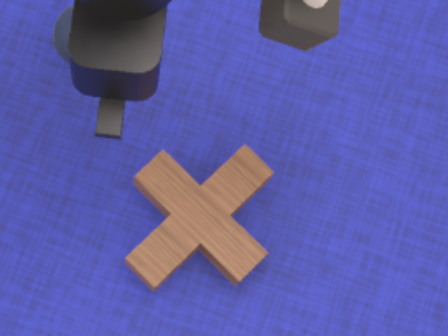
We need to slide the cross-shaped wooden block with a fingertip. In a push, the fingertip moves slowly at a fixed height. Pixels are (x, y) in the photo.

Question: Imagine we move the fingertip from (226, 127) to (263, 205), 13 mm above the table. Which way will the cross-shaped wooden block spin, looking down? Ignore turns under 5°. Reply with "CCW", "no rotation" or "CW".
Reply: CW
